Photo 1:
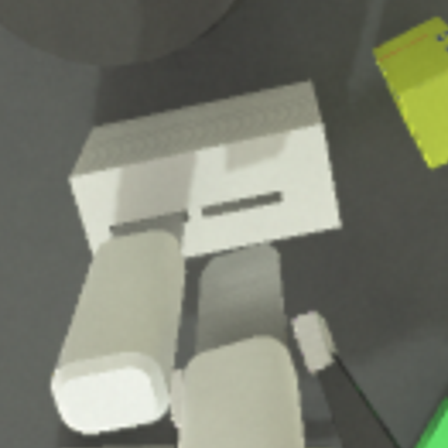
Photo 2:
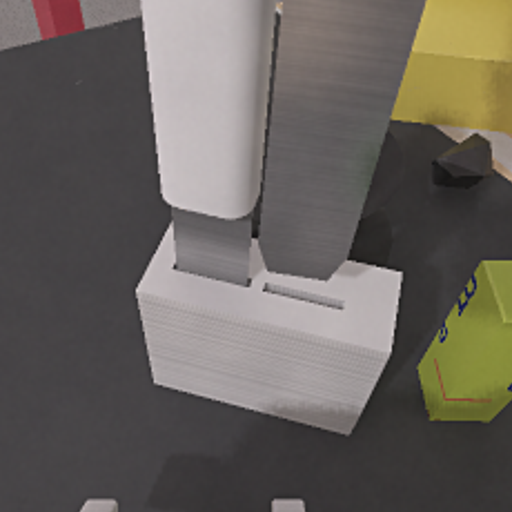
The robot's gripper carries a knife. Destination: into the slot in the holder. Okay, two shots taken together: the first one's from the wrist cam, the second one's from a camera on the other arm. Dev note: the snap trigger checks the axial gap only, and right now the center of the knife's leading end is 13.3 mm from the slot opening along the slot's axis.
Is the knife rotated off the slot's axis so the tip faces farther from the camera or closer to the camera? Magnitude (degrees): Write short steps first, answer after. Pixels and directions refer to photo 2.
If it were straight, the knife would be seen about 43° from end-on
It's seen about 43° from end-on
Its rear end leans 43 - 43 = 0°
Answer: 0 degrees

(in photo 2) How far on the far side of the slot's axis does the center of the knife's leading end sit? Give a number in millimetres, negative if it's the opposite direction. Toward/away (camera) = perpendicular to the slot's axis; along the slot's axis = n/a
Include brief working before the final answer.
Photo 2: tip at (297, 275), slot at (303, 296)
Photo 1: tip at (239, 251), slot at (242, 204)
Let g be the gap along the axis, d the offset away from photo 2's camera, and s the offset to the right in photo 2
s ≈ -2.3 mm
In photo 2 it looks 4.0 mm out along the axis: 0.66 g + 0.75 d + 0.01 s = 4.0
In photo 1 it looks 10.7 mm out along the axis: 0.34 g - 0.91 d - 0.25 s = 10.7
Solving: g = 13.2 mm, d = -6.2 mm
Answer: -6.2

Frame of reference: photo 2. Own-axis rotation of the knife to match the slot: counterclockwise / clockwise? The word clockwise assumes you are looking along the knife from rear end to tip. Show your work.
Across its tip, its midline runs from (267, 270) to (327, 280)
Matched to the slot, that would run from (268, 268) to (326, 282)
So it's rolled about 6° counterclockwise
Answer: Clockwise
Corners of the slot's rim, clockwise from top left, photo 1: (200, 207), (281, 190), (283, 202), (203, 218)
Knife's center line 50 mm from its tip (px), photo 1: (240, 352)
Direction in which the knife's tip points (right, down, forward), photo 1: [-0.01, -0.49, 0.87]
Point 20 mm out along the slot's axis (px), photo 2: (317, 234)
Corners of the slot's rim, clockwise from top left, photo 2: (265, 282), (345, 301), (343, 310), (262, 291)
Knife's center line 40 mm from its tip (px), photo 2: (334, 93)
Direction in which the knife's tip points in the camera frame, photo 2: [-0.05, 0.55, 0.83]
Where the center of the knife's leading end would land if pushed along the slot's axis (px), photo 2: (290, 314)
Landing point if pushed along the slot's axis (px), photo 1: (239, 230)
